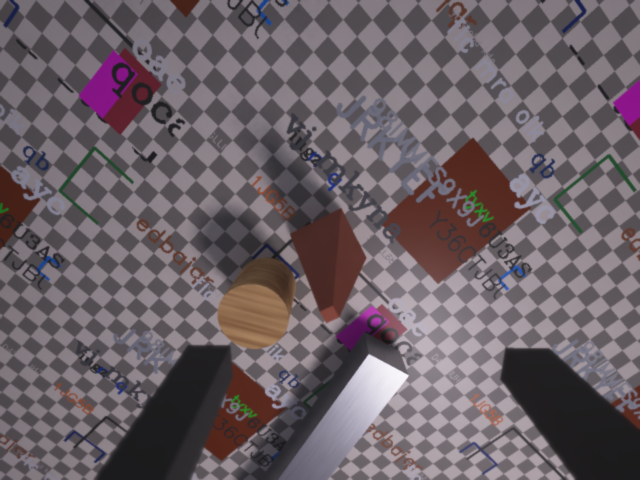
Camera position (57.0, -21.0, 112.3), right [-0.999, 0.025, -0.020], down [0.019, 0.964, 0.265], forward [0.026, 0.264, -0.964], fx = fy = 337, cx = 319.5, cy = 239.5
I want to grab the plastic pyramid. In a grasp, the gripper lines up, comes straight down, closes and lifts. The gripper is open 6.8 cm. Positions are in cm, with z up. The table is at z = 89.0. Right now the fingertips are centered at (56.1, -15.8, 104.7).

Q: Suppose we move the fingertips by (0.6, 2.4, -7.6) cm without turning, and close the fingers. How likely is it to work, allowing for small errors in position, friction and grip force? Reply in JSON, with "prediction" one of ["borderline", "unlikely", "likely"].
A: {"prediction": "borderline"}

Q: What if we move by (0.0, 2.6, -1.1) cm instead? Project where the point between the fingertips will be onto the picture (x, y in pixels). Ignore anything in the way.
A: (360, 410)

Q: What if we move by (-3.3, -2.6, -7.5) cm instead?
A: (422, 206)

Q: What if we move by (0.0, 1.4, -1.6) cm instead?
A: (359, 365)

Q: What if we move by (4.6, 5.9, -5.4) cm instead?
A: (250, 401)
